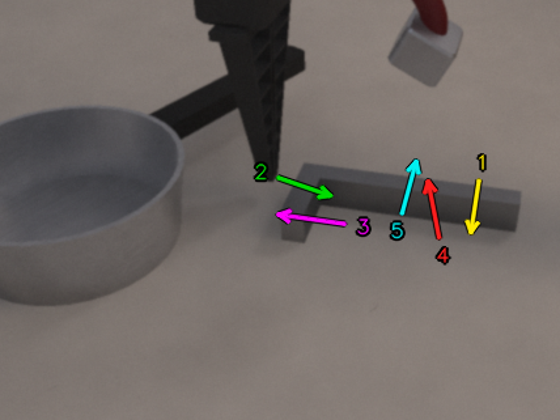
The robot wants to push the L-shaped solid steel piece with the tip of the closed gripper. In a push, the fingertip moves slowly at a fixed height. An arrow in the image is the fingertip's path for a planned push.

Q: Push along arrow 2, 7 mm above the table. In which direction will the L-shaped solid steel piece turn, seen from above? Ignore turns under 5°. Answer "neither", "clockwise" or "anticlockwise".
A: neither
